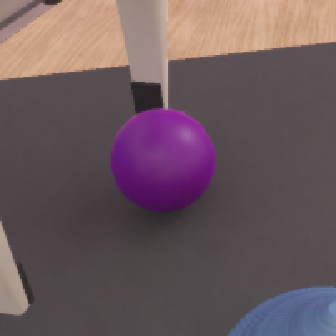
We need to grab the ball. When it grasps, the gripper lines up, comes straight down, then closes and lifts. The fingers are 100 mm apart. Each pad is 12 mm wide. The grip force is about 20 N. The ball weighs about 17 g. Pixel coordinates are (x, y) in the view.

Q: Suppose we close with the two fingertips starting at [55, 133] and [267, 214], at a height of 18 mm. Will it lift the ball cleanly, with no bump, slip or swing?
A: Yes.
